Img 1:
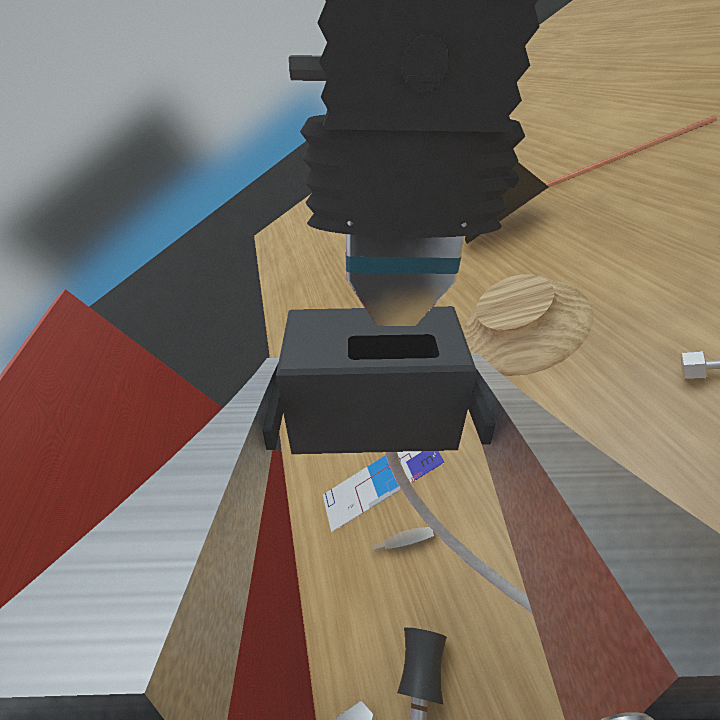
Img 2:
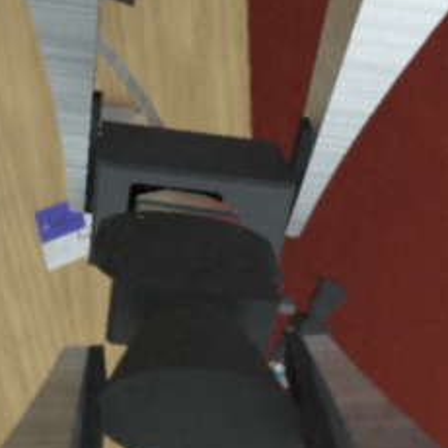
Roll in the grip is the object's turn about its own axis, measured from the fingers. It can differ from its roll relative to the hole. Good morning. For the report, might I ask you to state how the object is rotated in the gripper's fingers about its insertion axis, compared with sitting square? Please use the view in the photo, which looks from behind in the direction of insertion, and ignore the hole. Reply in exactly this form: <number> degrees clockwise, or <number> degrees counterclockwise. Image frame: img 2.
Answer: 11 degrees clockwise

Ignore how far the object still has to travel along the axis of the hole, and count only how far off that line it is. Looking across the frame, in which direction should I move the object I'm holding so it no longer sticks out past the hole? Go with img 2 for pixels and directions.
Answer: To the left.

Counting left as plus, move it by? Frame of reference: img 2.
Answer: 2.2 mm

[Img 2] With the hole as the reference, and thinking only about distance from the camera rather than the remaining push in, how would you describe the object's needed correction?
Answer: Further from the camera

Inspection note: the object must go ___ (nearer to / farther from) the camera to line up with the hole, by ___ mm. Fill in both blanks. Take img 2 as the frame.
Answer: Farther from, 7.1 mm

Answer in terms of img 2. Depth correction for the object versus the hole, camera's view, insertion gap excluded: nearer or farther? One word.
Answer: farther

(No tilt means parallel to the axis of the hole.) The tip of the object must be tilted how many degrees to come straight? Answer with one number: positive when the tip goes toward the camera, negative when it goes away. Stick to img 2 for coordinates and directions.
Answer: +2°
